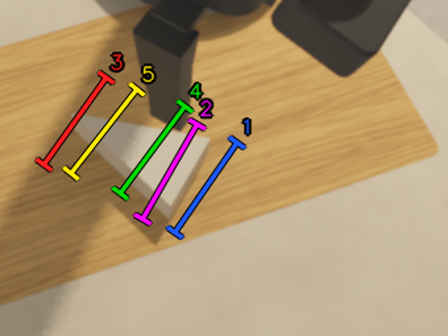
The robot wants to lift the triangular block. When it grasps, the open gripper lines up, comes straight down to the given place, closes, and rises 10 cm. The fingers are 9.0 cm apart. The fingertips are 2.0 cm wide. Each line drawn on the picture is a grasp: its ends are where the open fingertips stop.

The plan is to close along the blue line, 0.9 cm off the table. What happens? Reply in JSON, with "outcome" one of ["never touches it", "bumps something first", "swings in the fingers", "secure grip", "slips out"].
{"outcome": "never touches it"}
